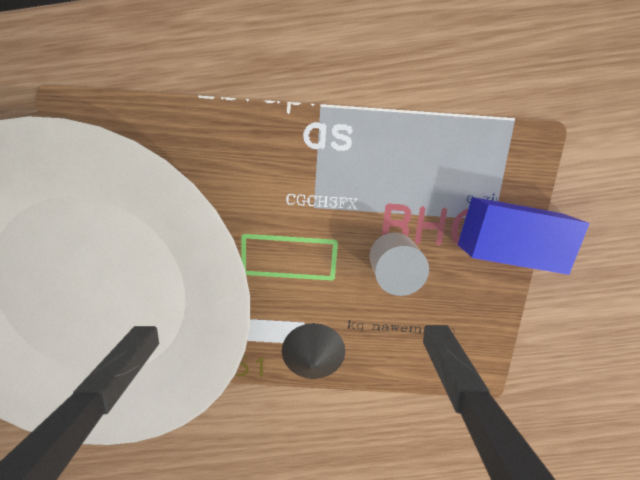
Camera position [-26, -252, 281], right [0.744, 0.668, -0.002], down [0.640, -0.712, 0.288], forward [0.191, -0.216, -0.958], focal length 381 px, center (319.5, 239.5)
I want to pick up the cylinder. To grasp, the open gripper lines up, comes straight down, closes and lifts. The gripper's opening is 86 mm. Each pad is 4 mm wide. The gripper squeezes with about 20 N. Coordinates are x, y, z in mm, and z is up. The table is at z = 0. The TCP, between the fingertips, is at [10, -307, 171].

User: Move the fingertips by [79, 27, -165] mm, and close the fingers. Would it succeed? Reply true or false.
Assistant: true
